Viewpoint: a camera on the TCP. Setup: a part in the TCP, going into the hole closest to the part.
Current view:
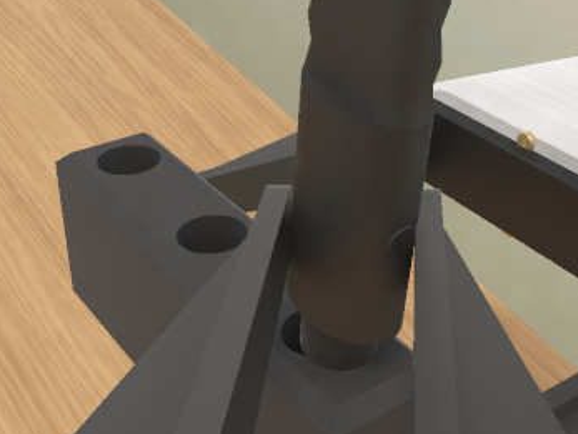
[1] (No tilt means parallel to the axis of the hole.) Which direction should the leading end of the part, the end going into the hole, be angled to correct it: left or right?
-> right

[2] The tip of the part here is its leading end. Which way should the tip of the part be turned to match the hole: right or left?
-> Right

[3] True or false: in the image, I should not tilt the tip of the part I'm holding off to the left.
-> True

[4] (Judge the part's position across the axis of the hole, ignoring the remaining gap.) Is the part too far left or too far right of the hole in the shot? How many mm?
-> Right, 2 mm

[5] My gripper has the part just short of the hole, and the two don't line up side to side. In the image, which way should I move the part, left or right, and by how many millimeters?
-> Left, 2 mm

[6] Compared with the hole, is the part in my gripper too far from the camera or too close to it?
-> It's too close to the camera.

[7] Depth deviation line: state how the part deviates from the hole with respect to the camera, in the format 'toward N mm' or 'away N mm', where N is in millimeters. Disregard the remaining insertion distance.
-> toward 3 mm

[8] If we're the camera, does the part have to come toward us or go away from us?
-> away from us

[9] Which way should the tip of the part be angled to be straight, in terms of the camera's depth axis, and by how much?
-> Toward the camera, 4°

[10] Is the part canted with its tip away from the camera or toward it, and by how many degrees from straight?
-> Tip away from the camera, 4°

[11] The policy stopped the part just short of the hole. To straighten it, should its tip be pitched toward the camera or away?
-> Its tip should be pitched toward the camera.
